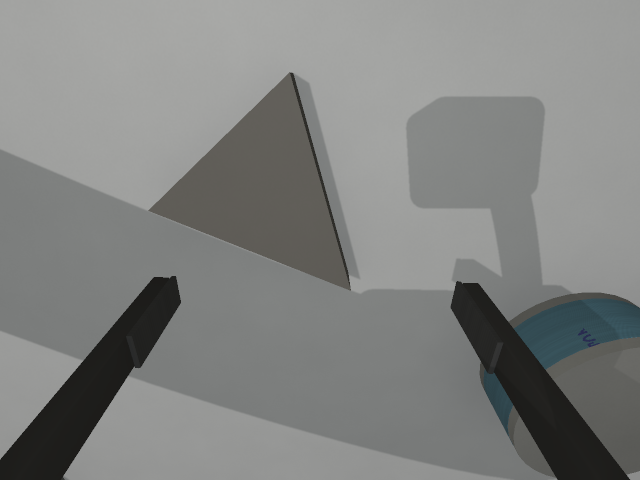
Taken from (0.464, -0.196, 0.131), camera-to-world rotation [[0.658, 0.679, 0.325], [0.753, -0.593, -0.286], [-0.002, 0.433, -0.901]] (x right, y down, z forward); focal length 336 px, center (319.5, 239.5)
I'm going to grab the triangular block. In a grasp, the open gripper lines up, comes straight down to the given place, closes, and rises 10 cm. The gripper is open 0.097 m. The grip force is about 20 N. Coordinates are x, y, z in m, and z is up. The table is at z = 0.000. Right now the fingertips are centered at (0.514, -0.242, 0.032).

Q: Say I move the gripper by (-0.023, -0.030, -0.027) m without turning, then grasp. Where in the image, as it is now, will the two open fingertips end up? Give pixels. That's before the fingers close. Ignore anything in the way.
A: (115, 258) and (341, 263)

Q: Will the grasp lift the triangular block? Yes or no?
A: No

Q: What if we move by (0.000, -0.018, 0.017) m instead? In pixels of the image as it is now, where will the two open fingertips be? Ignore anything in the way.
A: (123, 350) and (423, 355)

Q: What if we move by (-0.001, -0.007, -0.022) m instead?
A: (186, 265) and (418, 270)
